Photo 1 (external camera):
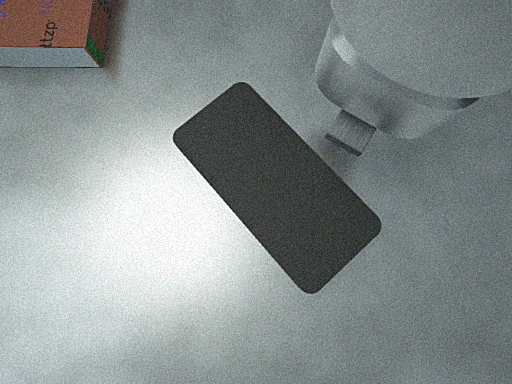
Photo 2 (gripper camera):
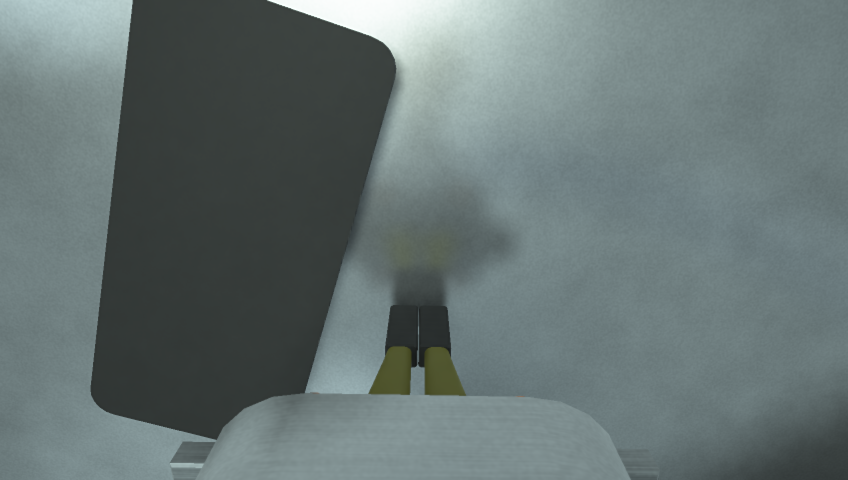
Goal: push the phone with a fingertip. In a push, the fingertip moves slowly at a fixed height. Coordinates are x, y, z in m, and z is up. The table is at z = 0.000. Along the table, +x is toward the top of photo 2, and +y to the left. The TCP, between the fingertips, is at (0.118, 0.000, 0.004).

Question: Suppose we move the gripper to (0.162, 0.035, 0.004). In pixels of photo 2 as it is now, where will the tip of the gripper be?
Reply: (291, 178)

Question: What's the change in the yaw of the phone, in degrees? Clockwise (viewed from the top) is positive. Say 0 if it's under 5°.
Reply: -23
